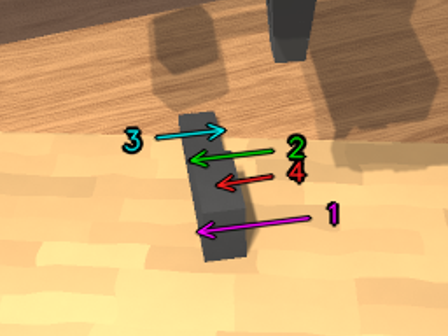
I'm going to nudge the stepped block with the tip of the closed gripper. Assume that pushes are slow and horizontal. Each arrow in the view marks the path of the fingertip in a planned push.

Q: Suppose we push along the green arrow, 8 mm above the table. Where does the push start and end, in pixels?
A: From [272, 150] to [191, 160]

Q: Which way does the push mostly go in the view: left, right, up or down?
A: left

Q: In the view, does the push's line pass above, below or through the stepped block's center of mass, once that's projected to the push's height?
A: Above it

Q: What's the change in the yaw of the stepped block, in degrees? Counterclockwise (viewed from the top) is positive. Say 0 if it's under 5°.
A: 26
